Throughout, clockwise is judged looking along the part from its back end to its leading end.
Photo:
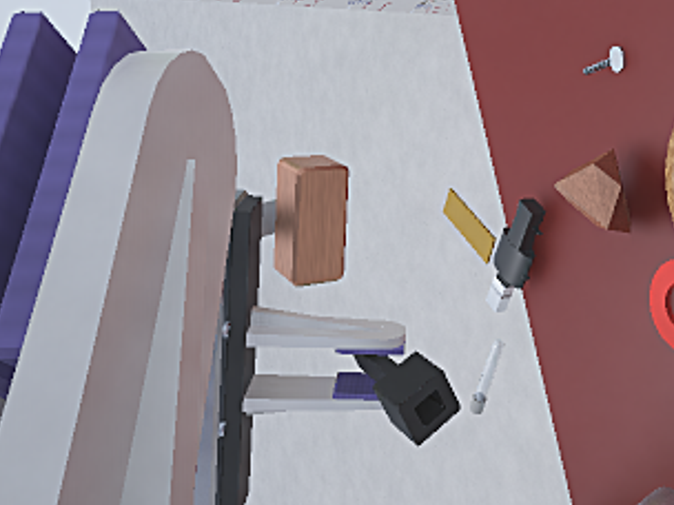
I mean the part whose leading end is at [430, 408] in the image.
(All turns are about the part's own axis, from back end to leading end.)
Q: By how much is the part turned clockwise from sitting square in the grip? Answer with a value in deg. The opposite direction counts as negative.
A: +30

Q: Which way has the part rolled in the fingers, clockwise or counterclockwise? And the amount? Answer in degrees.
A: 30 deg clockwise
